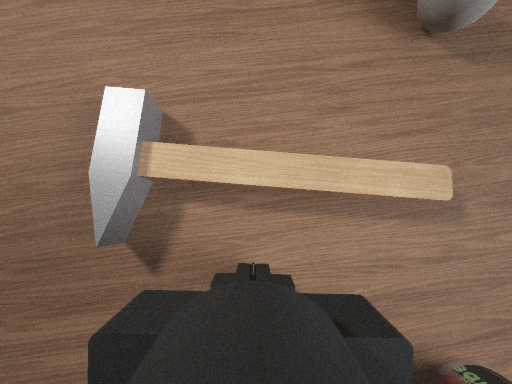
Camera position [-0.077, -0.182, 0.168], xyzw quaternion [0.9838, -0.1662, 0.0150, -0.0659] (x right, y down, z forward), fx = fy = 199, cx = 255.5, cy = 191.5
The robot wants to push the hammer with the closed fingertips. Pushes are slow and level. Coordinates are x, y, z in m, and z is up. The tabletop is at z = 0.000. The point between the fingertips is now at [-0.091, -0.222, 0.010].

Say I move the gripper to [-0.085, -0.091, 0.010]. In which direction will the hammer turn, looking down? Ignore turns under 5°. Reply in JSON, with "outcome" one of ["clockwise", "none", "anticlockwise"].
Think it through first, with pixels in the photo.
The push goes from [253, 275] to [209, 119].
In the photo, it goes mostly up.
The center of mass is at [147, 156].
The push's line passes right of the center of mass.
Pushing up, right of the center of mass, turns it counterclockwise.
Answer: {"outcome": "anticlockwise"}

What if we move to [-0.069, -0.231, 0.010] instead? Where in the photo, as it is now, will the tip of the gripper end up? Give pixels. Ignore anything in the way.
[284, 276]
